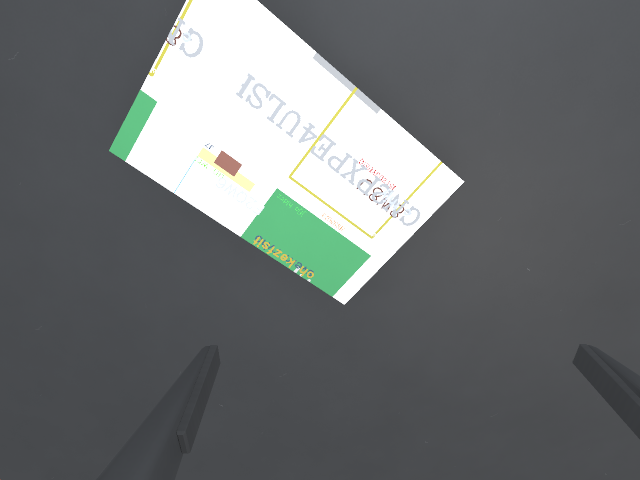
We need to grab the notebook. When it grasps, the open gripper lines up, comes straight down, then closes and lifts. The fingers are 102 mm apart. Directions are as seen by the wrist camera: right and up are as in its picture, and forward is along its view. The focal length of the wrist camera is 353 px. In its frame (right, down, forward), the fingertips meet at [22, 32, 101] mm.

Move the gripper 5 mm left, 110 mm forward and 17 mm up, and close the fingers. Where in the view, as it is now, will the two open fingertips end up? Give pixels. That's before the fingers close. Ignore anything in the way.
[264, 266] and [434, 266]

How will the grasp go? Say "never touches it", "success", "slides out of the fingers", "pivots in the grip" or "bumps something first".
slides out of the fingers
